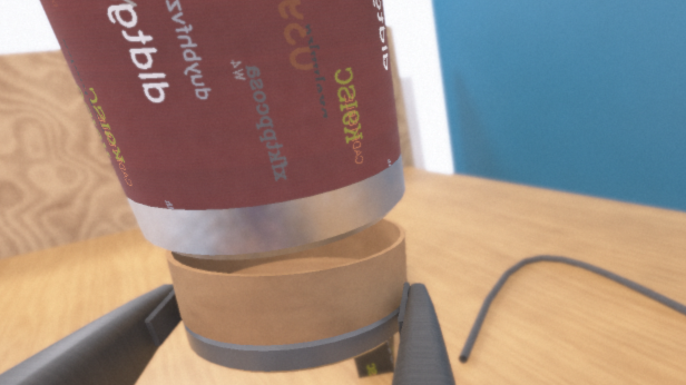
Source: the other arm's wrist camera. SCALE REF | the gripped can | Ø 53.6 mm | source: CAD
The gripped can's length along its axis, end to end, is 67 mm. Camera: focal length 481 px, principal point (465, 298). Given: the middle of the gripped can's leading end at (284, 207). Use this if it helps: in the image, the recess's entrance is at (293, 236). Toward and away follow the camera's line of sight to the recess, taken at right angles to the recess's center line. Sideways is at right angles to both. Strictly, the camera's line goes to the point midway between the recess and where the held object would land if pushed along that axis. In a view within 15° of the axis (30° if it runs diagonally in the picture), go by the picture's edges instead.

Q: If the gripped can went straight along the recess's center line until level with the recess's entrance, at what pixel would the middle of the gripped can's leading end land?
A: (291, 256)
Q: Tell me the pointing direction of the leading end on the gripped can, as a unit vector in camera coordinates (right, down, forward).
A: [0.05, 0.85, 0.53]
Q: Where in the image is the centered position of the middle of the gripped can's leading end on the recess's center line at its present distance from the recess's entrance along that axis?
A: (287, 192)
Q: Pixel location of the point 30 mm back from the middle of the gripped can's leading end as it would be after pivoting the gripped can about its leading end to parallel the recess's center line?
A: (261, 53)
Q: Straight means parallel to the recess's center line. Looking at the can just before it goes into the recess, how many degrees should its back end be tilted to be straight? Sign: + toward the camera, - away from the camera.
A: -7°
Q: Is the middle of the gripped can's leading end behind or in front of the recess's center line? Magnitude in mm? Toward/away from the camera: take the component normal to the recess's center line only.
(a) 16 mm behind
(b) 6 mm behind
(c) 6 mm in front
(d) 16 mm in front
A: d
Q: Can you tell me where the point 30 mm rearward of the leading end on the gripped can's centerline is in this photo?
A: (243, 54)
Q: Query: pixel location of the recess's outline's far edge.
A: (289, 212)
